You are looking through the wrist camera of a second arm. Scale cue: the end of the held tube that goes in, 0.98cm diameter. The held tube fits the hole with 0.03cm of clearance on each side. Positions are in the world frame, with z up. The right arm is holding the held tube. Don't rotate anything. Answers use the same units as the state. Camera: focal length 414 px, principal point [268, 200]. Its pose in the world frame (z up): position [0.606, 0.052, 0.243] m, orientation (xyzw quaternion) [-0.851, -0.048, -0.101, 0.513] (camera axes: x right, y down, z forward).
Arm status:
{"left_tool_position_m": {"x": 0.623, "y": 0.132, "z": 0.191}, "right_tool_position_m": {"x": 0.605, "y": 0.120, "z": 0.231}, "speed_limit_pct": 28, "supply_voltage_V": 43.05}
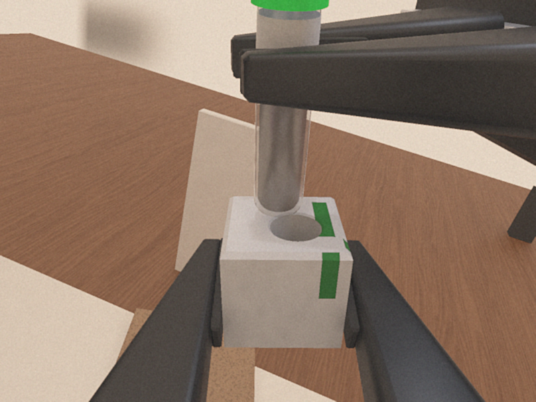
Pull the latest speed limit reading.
28%
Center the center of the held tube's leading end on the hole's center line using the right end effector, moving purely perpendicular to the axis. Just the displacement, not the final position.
{"x": 0.003, "y": -0.003, "z": 0.001}
